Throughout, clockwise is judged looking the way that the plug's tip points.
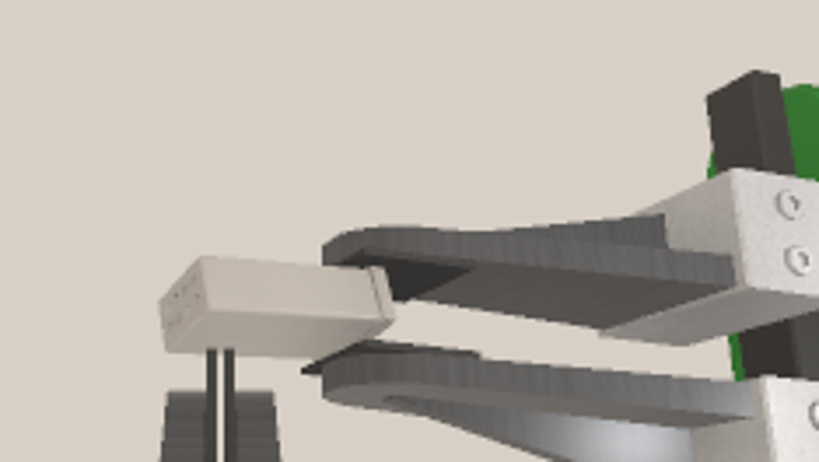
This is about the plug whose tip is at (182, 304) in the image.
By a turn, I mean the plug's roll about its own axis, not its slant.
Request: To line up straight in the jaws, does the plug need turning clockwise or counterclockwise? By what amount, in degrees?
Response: Counterclockwise, 15.7 degrees
